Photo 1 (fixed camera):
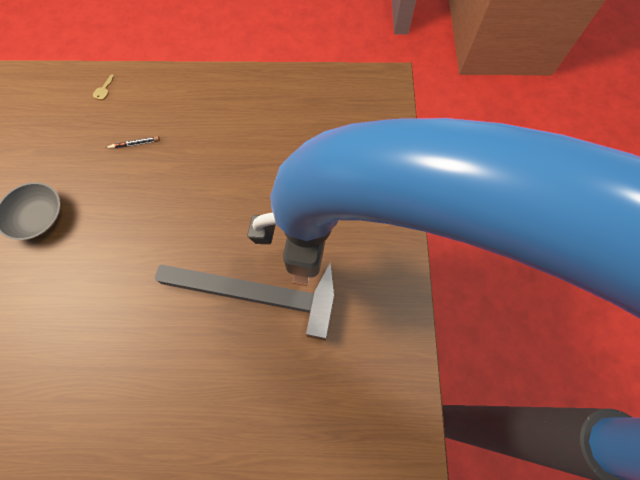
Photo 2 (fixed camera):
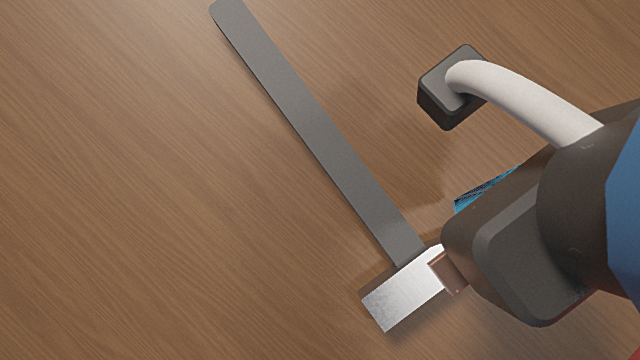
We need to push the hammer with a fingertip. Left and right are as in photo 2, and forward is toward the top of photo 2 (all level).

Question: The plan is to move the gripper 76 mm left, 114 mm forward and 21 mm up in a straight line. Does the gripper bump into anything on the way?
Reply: No
